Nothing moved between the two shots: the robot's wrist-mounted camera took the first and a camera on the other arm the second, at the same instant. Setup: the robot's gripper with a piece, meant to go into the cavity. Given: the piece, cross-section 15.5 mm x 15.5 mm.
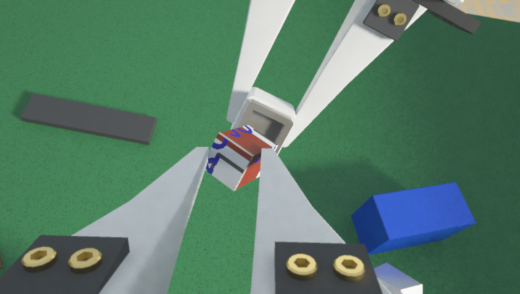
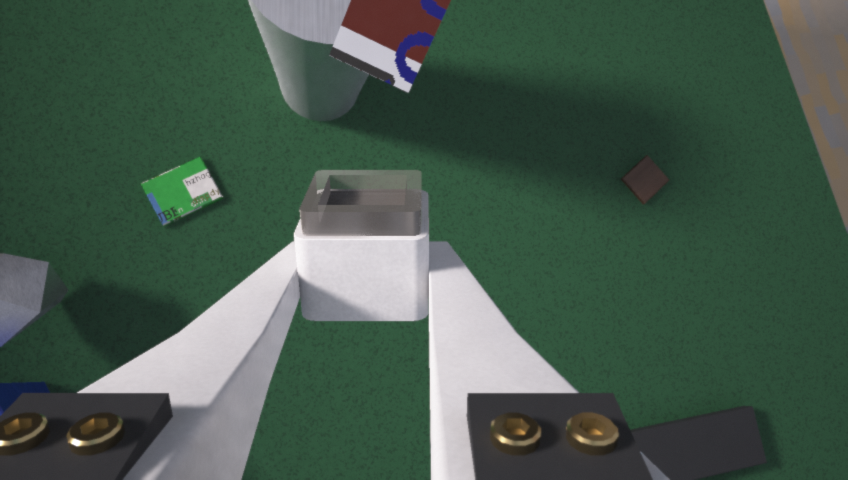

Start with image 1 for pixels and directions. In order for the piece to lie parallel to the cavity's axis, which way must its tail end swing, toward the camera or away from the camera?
away
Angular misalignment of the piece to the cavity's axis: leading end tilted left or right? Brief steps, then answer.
Leading end at (254, 150)
20 mm back along its center line: (232, 159)
If it were straight, that would be at (252, 170)
The difference has a component of 21.2 px left
At about 2.66 px/mm, that's 21.2 / 2.66 = 8.0 mm
Its tail end leans asin(8.0 / 20) = 24° that way, so its leading end points right
=> right
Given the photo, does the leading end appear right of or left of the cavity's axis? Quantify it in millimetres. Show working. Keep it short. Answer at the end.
Leading end at (254, 150), cavity at (261, 132)
Gap along the axis ≈ 25.2 mm
Pushed straight in, it lands at (257, 130)
Its miss has a component of 4.8 px left
Scale that way ≈ 2.07 px/mm
Offset = 4.8 / 2.07 = 2.3 mm
=> left, 2.3 mm
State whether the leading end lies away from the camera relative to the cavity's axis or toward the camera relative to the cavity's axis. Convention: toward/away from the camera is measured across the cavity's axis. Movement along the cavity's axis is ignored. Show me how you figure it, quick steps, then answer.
Image 1: leading end at (254, 150), cavity at (261, 132)
Image 2: leading end at (372, 66), cavity at (364, 189)
Let g be the gap along the axis, d the offset away from image 1's camera, and s the offset to the right in image 1
s ≈ -2.3 mm
In image 1 it looks 7.7 mm out along the axis: 0.34 g + 0.94 d + 0.02 s = 7.7
In image 2 it looks 23.4 mm out along the axis: 0.93 g + 0.35 d - 0.1 s = 23.4
Solving: g = 25.2 mm, d = -0.9 mm
=> toward
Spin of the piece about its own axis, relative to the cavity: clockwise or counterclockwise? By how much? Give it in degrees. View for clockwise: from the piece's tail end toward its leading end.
0°
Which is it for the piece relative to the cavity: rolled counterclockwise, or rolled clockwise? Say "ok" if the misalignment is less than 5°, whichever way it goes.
ok
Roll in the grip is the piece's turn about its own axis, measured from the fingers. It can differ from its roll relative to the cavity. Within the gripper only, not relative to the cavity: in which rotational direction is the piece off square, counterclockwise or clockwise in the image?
Clockwise
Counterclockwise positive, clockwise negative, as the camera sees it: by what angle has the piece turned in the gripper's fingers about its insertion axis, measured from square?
-28°
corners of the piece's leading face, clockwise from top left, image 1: (248, 125), (278, 145), (261, 175), (232, 155)
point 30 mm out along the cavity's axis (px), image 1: (259, 157)
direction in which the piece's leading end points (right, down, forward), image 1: [0.41, -0.17, 0.90]
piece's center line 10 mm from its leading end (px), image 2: (393, 16)
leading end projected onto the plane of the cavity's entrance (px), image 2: (376, 189)
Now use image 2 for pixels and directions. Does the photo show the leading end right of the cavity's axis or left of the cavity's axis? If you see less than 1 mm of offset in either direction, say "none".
right
